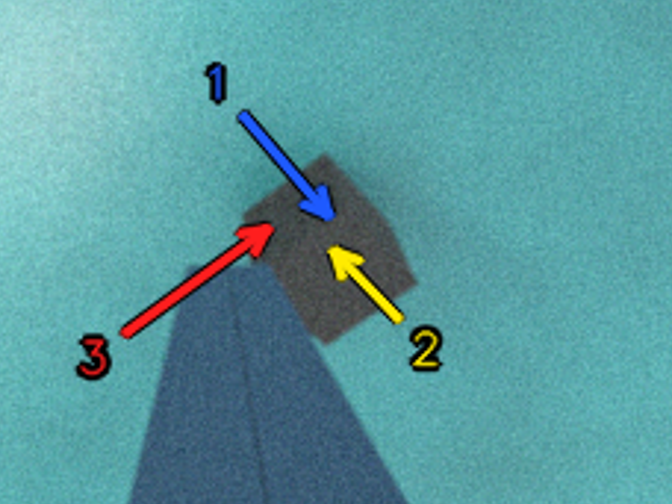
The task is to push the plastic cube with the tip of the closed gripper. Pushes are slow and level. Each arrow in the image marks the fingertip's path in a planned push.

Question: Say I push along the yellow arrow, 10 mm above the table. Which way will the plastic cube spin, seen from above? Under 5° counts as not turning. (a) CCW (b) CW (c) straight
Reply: c
